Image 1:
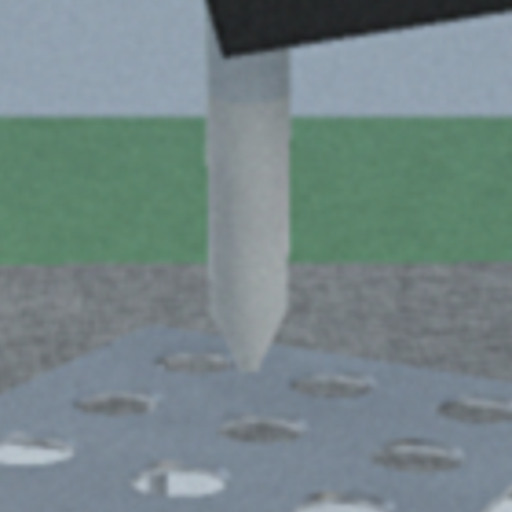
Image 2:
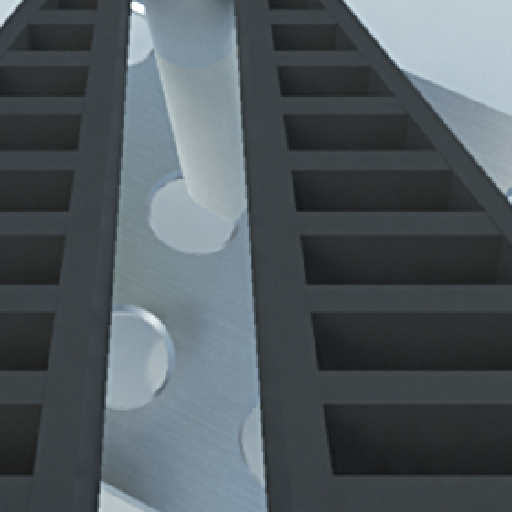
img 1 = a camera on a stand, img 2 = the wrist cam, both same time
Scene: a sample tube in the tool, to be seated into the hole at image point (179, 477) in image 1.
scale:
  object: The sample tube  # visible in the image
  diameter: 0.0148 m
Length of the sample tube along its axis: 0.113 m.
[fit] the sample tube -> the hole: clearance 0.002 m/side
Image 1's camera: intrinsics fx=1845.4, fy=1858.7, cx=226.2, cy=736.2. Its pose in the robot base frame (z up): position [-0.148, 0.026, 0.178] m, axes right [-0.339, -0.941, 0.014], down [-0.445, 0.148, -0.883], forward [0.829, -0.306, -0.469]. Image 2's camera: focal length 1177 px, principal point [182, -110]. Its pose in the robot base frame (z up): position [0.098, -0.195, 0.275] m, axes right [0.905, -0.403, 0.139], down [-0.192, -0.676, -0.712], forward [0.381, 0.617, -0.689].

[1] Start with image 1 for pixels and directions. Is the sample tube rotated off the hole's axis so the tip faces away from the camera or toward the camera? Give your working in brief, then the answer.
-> If it were straight, the sample tube would be seen about 73° from end-on
It's seen about 58° from end-on
Its tail end leans 73 - 58 = 15° toward the camera, so its tip points away from the camera
Answer: Away

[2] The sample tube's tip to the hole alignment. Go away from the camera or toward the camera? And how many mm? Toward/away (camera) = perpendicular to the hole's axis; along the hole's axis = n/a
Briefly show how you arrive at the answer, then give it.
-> Image 1: tip at [248, 367], hole at [179, 477]
Image 2: tip at [230, 213], hole at [193, 210]
Let g be the gap along the axis, d the offset away from image 1's camera, and s the offset to the right in image 1
s ≈ 13.4 mm
In image 1 it looks 21.3 mm out along the axis: 0.94 g + 0.34 d - 0.01 s = 21.3
In image 2 it looks 7.1 mm across the axis (right is positive): 0.95 d + 0.32 s = 7.1
Solving: g = 21.7 mm, d = 3.0 mm
Answer: 3.0 mm toward
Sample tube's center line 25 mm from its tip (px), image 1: [248, 250]
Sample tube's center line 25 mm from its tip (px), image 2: [216, 141]
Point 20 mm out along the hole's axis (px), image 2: [208, 159]
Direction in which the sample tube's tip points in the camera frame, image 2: [0.13, 0.71, 0.69]
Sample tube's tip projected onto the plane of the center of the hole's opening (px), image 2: [213, 267]
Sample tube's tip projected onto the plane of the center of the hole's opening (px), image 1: [246, 473]

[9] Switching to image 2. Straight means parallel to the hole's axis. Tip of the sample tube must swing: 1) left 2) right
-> 1

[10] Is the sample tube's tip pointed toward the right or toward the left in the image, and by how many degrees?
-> Toward the right, 15°
